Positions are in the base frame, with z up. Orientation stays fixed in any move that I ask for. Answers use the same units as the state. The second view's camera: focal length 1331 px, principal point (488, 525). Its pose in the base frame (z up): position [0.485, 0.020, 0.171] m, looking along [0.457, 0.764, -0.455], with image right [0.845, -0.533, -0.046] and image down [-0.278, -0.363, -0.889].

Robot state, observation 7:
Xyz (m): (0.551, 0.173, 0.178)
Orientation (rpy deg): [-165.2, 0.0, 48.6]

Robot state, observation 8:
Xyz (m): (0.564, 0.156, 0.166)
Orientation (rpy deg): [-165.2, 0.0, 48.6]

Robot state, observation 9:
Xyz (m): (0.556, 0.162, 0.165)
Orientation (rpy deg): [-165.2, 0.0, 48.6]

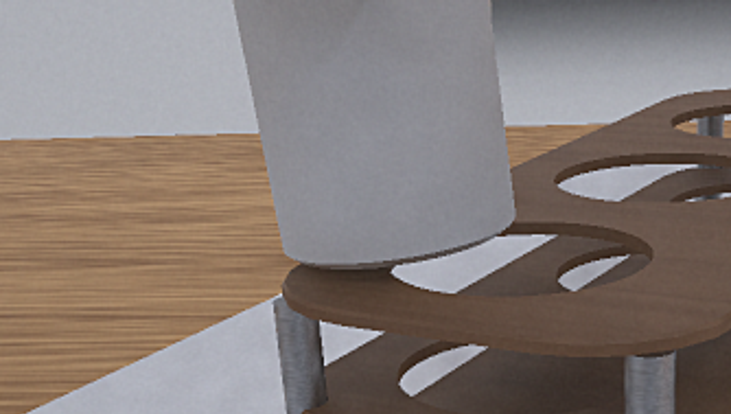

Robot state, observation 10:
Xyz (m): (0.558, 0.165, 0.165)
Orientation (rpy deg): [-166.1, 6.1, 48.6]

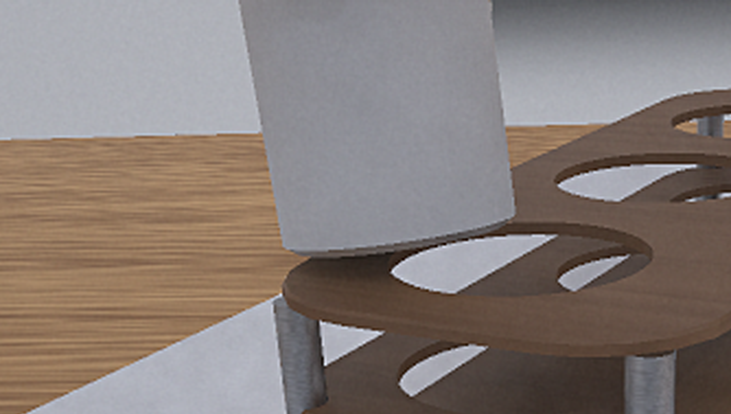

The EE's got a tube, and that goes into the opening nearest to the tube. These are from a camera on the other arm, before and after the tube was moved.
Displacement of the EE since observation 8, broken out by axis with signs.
(-0.006, 0.009, -0.001)

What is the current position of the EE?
(0.558, 0.165, 0.165)

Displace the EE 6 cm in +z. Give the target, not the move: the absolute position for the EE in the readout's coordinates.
(0.558, 0.165, 0.225)
